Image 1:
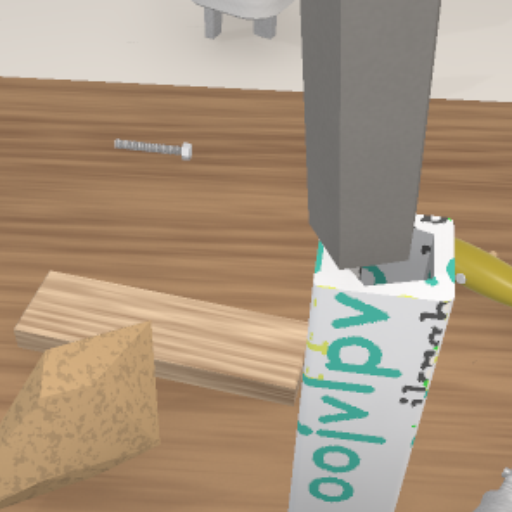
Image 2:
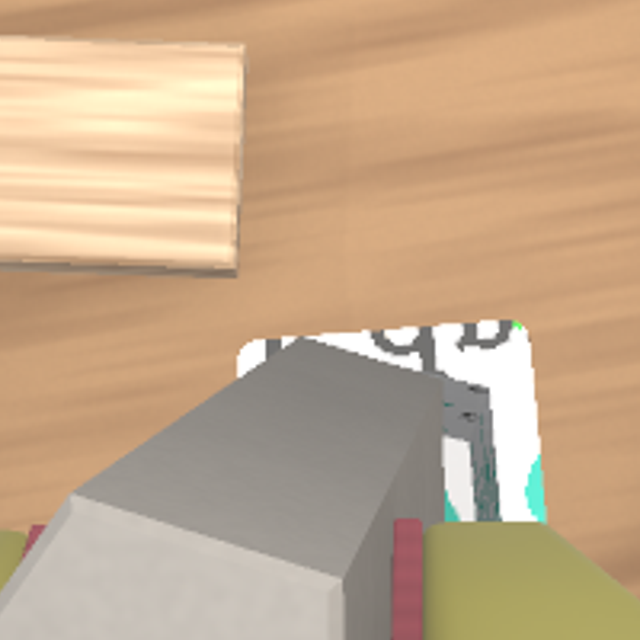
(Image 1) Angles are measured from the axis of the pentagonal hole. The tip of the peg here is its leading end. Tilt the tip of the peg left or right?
Left

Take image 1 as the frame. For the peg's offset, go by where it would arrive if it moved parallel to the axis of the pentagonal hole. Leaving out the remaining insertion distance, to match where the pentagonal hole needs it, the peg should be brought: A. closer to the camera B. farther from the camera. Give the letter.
A

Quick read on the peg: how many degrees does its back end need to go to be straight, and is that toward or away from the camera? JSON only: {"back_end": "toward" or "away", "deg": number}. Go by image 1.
{"back_end": "away", "deg": 12}

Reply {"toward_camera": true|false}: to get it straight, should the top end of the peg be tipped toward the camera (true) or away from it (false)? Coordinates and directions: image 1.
{"toward_camera": false}

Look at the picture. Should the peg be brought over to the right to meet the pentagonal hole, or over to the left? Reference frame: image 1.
right

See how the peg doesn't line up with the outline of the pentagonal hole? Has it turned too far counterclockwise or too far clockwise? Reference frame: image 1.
clockwise

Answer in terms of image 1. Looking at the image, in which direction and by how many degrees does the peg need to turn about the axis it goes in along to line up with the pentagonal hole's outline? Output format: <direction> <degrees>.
counterclockwise 4

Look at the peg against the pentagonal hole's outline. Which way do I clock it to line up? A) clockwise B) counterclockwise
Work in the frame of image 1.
B
